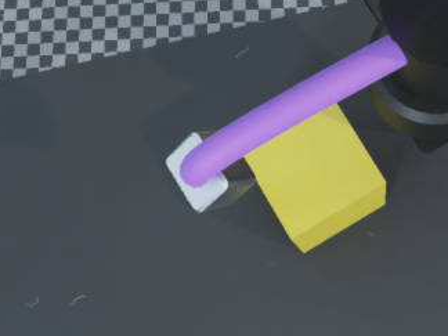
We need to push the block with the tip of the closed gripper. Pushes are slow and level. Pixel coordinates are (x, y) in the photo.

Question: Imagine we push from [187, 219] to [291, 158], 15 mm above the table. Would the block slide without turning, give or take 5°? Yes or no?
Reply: No

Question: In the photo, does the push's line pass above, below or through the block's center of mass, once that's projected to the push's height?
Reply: Above it
